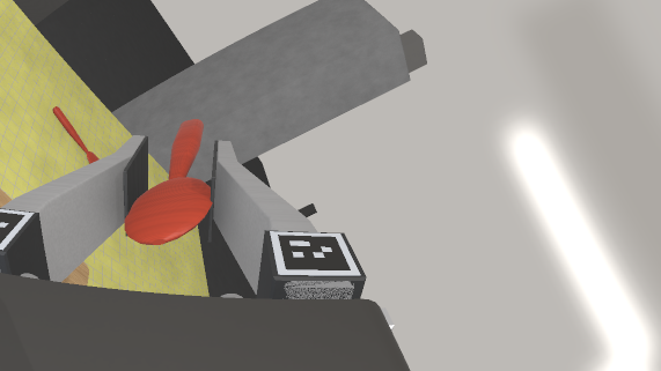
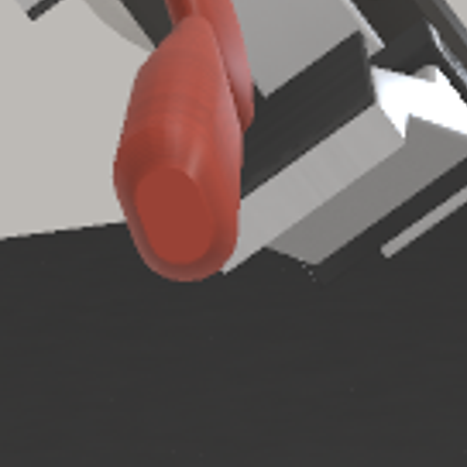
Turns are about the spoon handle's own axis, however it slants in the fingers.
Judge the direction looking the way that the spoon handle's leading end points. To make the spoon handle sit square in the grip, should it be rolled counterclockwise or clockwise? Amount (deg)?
clockwise, 16 degrees
